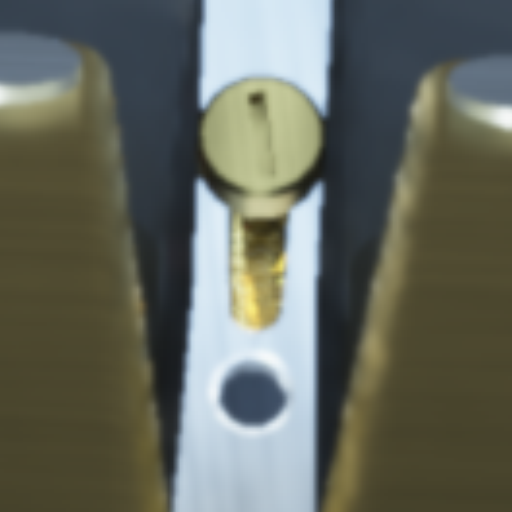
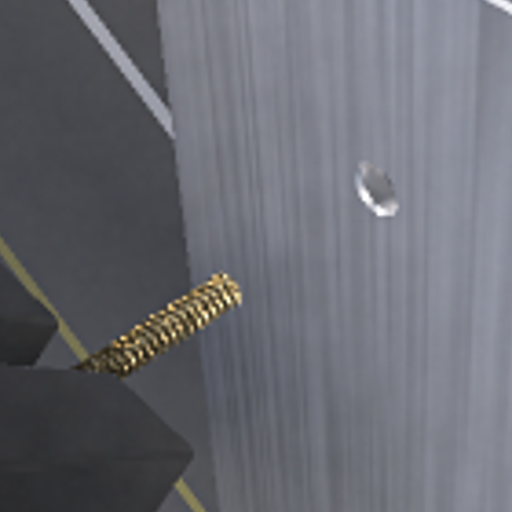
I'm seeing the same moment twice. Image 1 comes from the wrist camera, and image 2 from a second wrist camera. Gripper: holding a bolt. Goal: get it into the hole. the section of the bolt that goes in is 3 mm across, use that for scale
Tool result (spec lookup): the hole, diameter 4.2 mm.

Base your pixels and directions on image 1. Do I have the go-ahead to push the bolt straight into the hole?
Yes. It's lined up and straight, so slide it straight in.
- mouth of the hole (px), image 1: [252, 392]
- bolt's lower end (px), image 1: [255, 306]
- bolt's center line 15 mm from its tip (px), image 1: [258, 218]
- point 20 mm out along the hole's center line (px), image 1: [257, 292]
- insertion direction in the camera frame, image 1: [0.00, 0.38, 0.92]
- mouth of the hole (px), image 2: [375, 189]
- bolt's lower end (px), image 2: [230, 287]
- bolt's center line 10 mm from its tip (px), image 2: [131, 351]
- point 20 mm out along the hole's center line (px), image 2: [190, 309]
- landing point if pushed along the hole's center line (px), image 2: [375, 193]
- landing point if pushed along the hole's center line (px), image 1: [252, 384]
